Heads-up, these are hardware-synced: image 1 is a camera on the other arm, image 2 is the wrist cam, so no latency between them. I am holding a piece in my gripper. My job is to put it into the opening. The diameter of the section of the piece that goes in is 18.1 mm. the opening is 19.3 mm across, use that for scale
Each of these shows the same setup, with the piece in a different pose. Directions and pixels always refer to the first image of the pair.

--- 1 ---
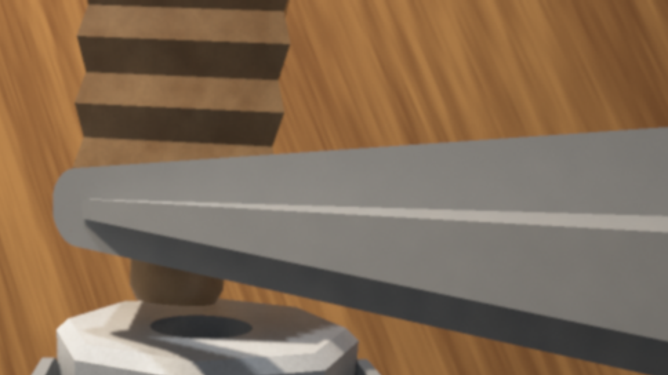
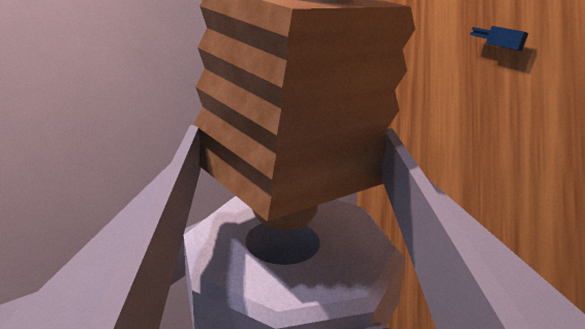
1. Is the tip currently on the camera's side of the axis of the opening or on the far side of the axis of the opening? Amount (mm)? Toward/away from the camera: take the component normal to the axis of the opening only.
Far side, 4.3 mm
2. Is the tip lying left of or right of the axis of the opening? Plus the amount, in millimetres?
Left, 4.9 mm

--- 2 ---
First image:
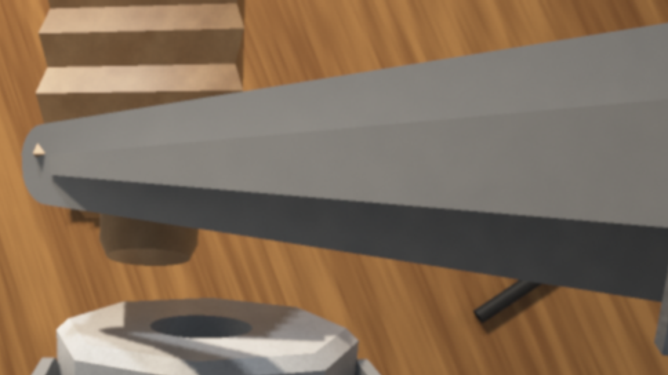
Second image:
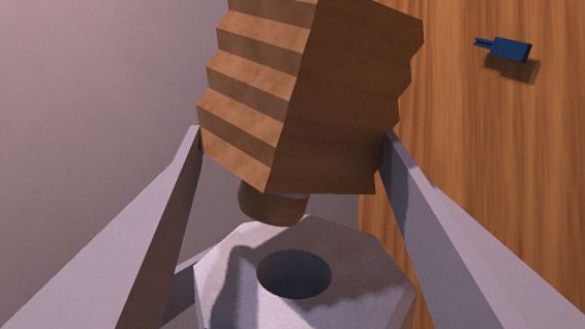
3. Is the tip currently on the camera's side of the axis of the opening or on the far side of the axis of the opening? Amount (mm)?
Camera's side, 0.2 mm
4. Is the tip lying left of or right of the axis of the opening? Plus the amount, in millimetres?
Left, 9.9 mm

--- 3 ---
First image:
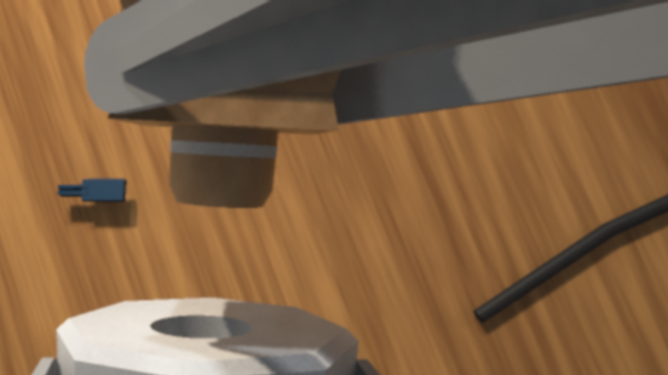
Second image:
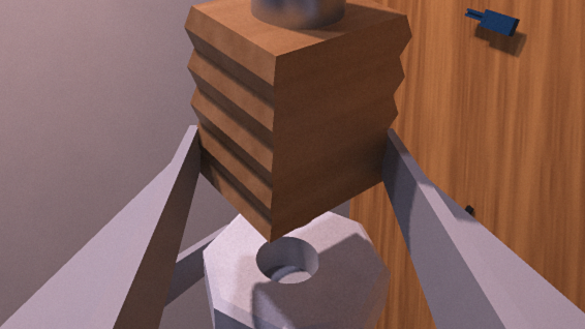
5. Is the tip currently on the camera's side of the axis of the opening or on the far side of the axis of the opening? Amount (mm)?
Camera's side, 3.1 mm
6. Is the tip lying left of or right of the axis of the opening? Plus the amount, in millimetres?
Right, 2.7 mm

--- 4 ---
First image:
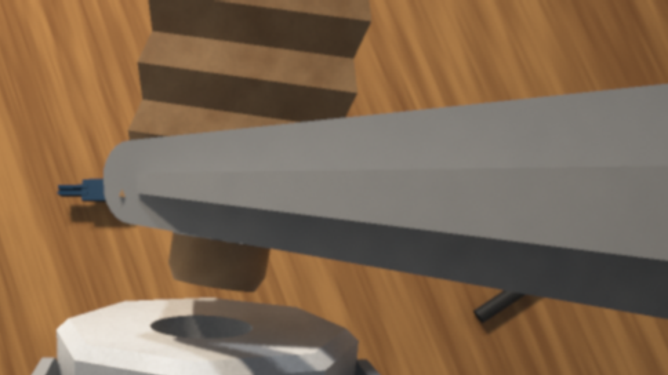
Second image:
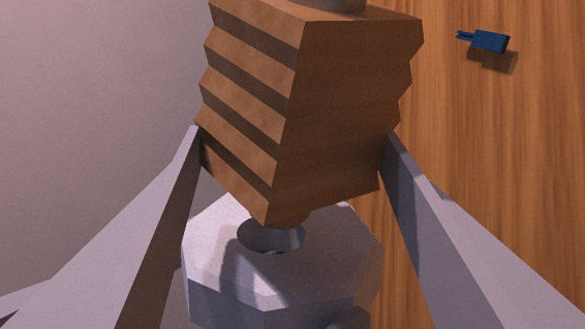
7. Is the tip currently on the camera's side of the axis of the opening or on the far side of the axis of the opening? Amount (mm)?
Camera's side, 0.3 mm
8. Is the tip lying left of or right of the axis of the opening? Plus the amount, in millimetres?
Right, 2.2 mm
